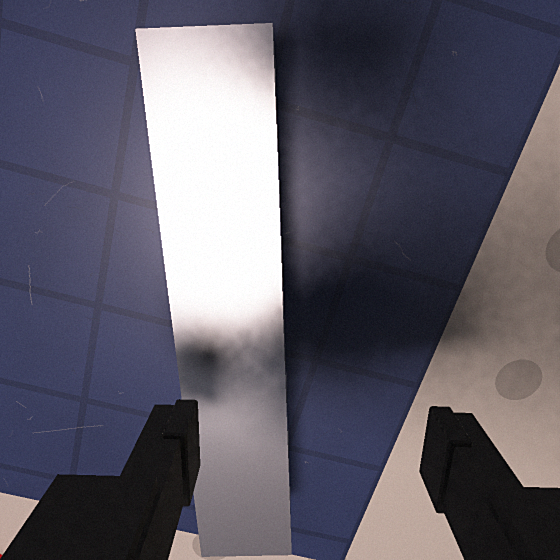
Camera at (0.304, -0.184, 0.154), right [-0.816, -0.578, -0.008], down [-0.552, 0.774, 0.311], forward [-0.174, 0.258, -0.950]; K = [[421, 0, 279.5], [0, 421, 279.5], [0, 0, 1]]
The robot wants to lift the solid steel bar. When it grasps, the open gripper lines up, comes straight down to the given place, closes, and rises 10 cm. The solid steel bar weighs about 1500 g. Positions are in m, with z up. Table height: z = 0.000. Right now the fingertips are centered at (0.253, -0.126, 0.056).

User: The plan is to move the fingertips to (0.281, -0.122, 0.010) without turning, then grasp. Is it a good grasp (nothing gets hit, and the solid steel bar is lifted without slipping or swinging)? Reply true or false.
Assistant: true

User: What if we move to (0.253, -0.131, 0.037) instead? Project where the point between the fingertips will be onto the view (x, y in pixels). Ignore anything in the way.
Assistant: (316, 385)
